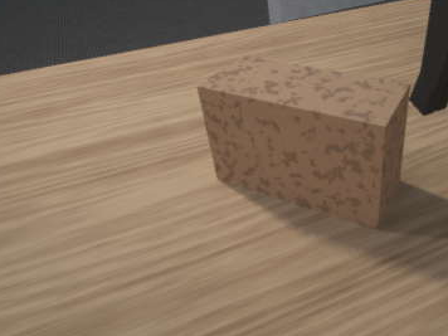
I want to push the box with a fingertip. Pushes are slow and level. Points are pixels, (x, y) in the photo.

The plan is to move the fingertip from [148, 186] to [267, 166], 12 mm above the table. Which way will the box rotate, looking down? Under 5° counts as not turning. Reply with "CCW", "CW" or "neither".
CW
